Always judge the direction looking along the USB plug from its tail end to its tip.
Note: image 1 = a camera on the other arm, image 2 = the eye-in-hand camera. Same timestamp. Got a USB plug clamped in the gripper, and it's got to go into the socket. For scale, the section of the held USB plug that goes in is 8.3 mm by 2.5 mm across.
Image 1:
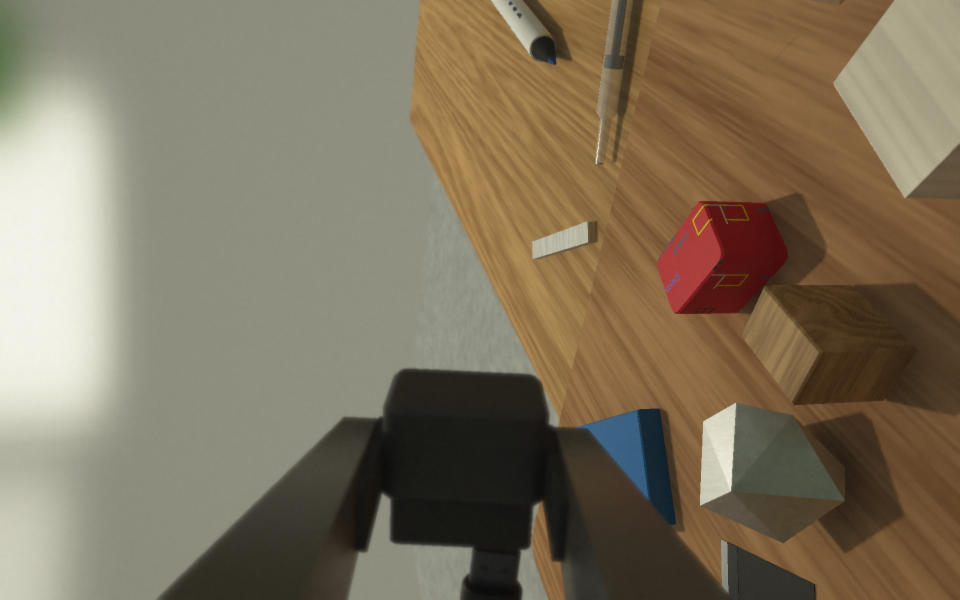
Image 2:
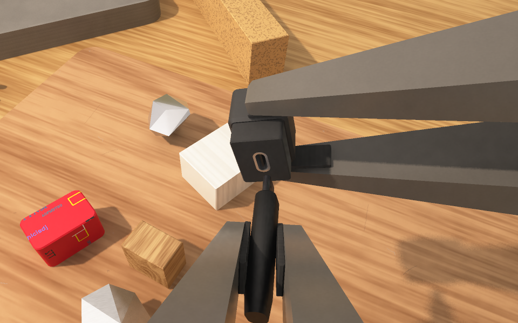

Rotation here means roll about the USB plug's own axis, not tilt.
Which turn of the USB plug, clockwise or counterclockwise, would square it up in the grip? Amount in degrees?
Clockwise, 14°
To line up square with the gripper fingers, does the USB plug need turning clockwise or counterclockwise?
Clockwise
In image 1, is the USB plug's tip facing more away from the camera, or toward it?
Toward
